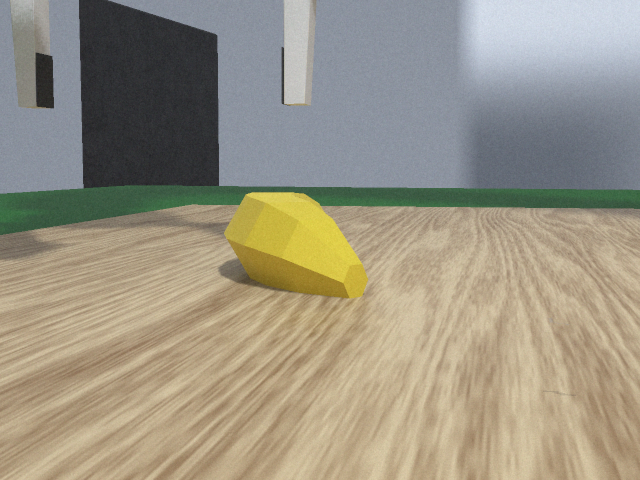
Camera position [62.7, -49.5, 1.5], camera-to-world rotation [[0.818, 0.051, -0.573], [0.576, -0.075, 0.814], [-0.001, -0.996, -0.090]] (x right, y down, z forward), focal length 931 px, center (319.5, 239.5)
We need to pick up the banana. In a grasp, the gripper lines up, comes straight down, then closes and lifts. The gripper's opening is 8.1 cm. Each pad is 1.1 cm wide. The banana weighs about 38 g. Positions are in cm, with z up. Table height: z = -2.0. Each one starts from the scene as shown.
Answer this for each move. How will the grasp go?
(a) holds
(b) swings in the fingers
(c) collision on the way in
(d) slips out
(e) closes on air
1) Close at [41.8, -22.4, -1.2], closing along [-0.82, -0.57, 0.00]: e
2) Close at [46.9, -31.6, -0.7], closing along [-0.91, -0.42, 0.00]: d
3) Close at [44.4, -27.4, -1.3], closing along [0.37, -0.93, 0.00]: c
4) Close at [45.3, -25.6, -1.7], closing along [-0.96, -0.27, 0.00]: a
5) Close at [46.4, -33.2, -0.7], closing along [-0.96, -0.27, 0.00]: e
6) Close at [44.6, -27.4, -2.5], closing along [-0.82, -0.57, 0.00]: c
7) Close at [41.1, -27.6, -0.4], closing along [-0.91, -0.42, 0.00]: c
